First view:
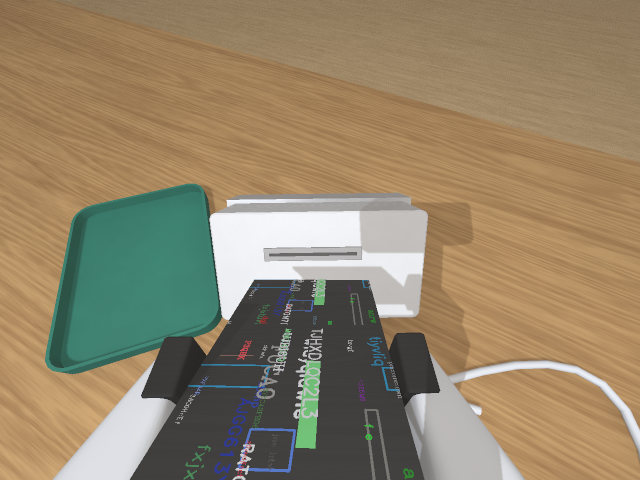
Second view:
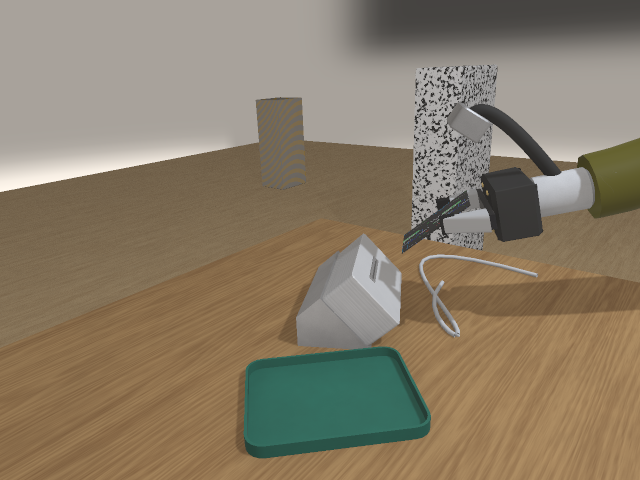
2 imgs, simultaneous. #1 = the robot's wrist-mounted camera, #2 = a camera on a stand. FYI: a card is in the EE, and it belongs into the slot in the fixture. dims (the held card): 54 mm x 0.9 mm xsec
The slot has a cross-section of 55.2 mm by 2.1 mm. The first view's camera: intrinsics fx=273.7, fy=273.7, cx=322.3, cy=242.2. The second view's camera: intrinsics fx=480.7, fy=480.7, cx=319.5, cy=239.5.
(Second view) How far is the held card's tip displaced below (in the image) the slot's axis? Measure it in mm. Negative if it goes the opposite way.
-1.7
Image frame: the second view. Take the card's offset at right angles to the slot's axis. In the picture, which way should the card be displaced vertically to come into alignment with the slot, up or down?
Down
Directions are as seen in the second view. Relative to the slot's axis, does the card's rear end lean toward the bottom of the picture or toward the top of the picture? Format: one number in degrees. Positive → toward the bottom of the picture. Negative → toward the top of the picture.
3
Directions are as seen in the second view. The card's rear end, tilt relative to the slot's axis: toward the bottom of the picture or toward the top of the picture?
down
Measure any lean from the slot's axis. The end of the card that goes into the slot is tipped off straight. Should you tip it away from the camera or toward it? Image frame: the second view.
toward
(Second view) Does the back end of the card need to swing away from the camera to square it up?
Yes
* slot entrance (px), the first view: (313, 254)
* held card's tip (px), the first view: (311, 280)
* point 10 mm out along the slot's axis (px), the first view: (312, 259)
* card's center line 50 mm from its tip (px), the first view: (298, 354)
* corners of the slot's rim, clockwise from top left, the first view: (269, 253), (356, 252), (356, 255), (269, 256)
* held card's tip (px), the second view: (403, 244)
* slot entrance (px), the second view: (374, 268)
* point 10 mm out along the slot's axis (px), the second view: (381, 263)
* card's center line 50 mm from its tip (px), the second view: (440, 217)
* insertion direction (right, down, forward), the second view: [-0.71, 0.61, 0.36]
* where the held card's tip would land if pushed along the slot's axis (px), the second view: (373, 267)
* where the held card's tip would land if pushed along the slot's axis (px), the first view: (313, 251)
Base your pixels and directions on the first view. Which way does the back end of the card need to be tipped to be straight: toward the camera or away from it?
The back end needs to be tipped toward the camera.
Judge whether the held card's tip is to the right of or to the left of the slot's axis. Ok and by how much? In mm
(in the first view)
right, 0.1 mm
